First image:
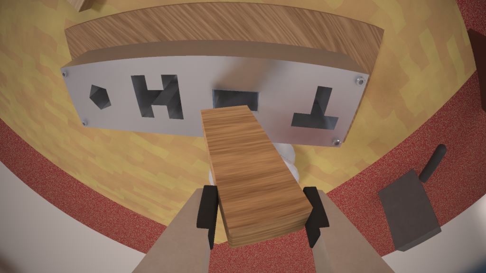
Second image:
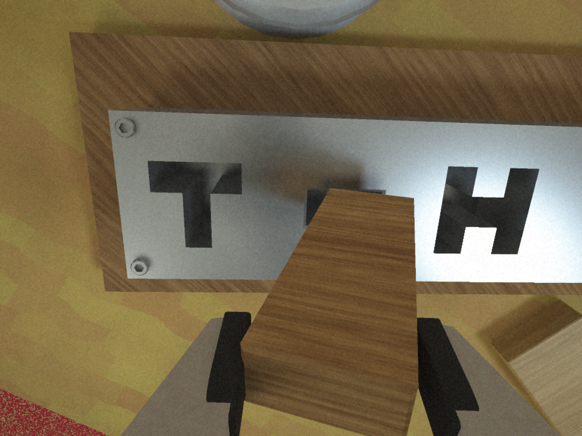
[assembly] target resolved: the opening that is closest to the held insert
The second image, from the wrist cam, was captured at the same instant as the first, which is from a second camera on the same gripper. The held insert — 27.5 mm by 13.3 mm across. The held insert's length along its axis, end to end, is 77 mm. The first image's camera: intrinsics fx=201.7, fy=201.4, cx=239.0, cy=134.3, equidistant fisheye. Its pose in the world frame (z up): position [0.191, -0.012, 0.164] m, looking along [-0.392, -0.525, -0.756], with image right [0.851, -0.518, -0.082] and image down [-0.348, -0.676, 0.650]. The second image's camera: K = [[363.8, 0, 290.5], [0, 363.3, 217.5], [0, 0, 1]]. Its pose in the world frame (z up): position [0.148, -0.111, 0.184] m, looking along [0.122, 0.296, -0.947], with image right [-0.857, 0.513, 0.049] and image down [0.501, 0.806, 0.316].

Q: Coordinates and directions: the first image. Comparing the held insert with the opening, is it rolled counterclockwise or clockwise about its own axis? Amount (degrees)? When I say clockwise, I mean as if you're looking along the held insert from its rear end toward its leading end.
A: 0°

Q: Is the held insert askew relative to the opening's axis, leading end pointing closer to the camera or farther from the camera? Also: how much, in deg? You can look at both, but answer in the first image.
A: 11° farther

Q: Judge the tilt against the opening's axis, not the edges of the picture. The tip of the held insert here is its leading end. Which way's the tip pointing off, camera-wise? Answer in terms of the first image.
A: Away from the camera.

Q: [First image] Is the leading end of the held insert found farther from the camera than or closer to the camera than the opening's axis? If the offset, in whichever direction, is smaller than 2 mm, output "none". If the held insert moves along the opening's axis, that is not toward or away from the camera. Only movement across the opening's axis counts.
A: farther

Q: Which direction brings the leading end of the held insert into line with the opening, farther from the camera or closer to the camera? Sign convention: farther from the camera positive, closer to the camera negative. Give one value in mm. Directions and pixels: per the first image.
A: -4.7
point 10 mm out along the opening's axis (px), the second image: [349, 217]
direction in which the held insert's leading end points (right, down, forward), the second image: [0.29, -0.40, 0.87]
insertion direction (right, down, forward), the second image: [-0.05, -0.32, 0.95]
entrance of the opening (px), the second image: [344, 209]
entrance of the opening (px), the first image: [236, 101]

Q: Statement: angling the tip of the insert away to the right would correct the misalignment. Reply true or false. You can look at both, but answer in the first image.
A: true

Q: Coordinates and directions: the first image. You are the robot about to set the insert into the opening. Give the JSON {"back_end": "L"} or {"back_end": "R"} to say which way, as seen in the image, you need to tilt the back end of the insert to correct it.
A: {"back_end": "L"}
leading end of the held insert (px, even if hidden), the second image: [368, 210]
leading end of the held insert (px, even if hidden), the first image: [224, 116]
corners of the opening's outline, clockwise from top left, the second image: [307, 190], [383, 192], [378, 227], [305, 226]
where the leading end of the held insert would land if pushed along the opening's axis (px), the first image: [226, 105]
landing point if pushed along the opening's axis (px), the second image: [360, 200]
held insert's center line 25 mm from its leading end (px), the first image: [233, 140]
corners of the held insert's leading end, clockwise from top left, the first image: [201, 110], [245, 105], [244, 122], [203, 127]

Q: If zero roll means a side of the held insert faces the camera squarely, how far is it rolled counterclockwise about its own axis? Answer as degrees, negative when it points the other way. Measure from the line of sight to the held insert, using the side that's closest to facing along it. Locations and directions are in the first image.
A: -18
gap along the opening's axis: 12.4 mm
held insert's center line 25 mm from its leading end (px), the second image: [360, 244]
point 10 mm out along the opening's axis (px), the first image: [234, 110]

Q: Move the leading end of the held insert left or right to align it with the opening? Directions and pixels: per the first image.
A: right
